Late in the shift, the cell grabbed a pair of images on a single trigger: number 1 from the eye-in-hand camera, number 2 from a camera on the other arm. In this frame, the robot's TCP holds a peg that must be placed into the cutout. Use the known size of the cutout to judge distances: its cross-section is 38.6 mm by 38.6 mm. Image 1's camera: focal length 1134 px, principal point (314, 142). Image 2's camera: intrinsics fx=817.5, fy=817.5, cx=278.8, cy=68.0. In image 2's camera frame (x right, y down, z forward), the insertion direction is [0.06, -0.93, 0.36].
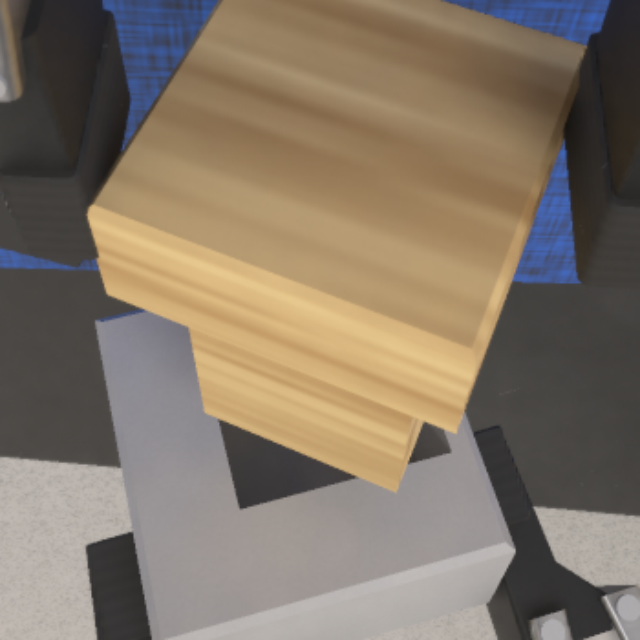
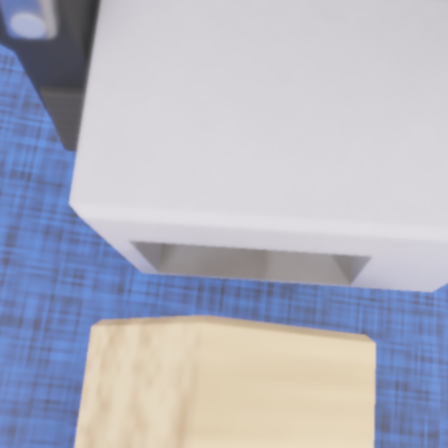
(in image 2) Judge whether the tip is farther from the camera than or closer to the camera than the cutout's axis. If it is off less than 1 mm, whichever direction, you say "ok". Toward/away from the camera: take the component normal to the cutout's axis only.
Closer

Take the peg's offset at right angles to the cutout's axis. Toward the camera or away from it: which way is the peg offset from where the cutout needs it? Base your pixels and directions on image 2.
Toward

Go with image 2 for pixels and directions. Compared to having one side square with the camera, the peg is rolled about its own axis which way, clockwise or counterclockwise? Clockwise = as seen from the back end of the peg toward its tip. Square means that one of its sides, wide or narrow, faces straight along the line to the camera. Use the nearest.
Clockwise

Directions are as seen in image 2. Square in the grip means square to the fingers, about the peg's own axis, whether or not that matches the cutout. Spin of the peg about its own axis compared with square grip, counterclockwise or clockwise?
Clockwise

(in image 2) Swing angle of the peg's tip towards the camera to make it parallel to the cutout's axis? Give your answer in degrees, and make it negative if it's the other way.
0

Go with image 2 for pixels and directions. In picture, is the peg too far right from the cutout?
No

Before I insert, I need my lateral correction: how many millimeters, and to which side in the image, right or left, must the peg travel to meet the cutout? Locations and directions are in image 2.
3 mm, right

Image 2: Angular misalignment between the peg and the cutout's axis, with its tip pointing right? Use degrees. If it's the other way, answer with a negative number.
0

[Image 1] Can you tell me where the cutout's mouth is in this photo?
(317, 380)

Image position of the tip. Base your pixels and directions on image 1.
(338, 365)

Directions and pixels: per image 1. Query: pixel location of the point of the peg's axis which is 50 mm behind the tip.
(346, 215)

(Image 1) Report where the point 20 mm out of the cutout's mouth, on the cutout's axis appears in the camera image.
(318, 332)

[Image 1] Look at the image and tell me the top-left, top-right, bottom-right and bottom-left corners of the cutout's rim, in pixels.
(193, 314), (386, 267), (451, 452), (239, 509)

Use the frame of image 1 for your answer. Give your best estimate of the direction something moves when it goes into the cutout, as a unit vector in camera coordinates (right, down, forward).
[-0.01, 0.58, 0.81]

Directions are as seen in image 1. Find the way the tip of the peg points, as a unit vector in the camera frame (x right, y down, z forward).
[-0.01, 0.58, 0.81]

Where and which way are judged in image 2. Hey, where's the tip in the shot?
(231, 327)

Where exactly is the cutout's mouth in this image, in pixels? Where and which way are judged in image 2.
(252, 265)

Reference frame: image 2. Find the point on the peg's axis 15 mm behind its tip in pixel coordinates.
(223, 422)

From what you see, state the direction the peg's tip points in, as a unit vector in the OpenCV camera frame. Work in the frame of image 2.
[0.06, -0.93, 0.36]

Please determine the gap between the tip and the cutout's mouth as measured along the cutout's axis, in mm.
11 mm

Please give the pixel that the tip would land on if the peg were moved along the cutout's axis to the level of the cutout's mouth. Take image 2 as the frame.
(236, 262)

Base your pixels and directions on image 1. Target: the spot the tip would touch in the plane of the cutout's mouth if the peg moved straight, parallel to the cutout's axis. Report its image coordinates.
(336, 390)
